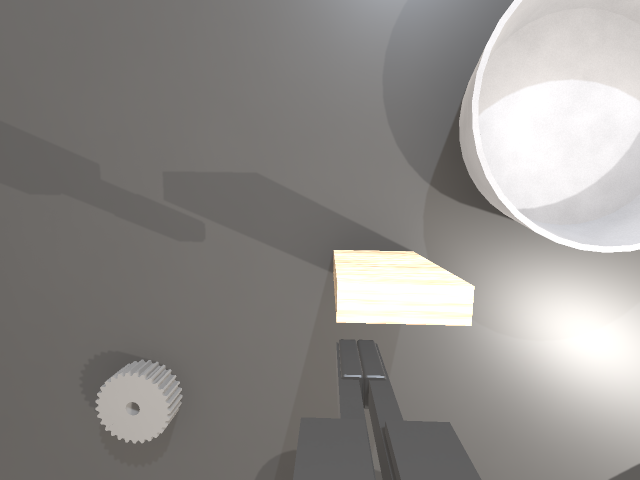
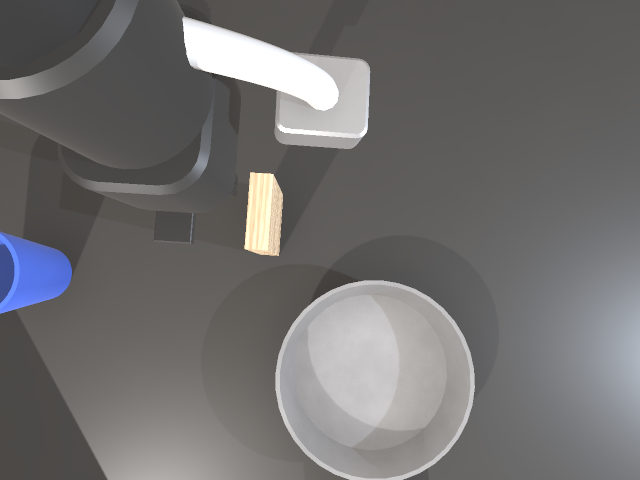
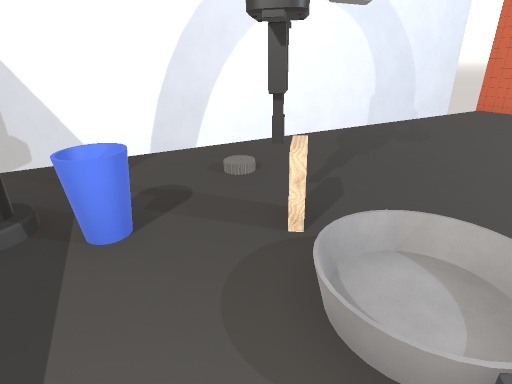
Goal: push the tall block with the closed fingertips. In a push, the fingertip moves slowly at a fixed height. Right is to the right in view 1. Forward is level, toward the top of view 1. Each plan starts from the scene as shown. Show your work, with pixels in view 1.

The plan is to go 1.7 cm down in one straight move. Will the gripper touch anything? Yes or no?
Path of the gripper's tip: (356, 352) to (353, 337)
Height above the table: 8.8 cm to 7.2 cm
Nothing is in the way.
Answer: No

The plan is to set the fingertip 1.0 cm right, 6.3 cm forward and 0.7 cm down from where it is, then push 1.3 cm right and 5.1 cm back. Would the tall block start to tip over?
Center of mass: (384, 277)
Path: (378, 211) to (404, 323)
The push is 8.1 cm up, and the edge of the base is 1.0 cm past the center of mass.
Tipping takes table friction over about 0.1, and most tables have more.
Answer: Yes.
